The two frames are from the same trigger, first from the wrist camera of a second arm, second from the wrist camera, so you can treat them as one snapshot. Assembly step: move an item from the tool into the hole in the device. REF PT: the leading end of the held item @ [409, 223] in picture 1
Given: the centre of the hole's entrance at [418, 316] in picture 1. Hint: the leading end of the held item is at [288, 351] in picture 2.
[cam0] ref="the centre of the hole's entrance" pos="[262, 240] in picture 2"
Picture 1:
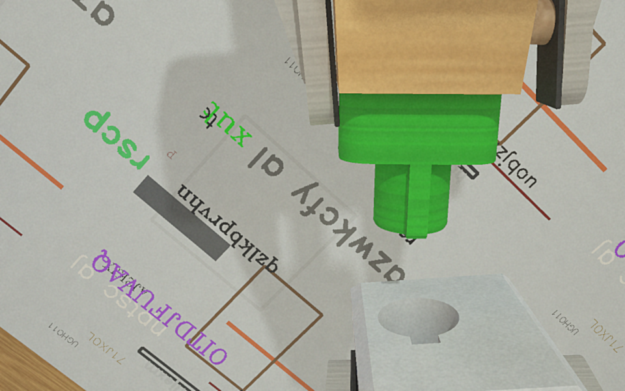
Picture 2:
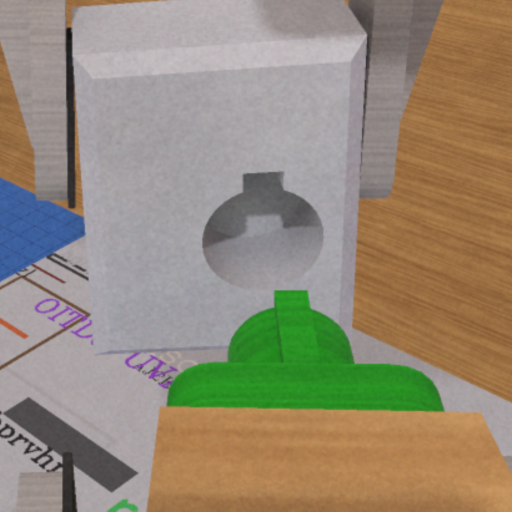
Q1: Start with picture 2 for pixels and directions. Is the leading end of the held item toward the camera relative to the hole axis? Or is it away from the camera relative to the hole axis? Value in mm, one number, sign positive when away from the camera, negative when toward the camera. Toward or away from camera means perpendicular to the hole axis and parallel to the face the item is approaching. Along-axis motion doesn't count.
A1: 4.9
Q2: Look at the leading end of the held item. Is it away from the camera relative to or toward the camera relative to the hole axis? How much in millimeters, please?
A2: 4.9 mm away
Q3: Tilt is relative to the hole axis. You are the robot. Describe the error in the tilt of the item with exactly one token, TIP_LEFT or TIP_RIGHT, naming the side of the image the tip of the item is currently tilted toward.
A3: TIP_RIGHT
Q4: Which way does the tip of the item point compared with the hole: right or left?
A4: Right
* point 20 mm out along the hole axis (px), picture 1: [414, 223]
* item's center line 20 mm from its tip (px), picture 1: [414, 124]
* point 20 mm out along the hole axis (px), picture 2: [288, 326]
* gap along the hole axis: 18.4 mm
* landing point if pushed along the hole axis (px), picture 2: [264, 271]
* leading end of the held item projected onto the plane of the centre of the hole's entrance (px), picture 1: [412, 304]
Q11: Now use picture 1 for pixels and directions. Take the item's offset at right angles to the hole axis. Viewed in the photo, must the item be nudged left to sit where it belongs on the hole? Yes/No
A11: No
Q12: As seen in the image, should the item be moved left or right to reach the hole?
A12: Right
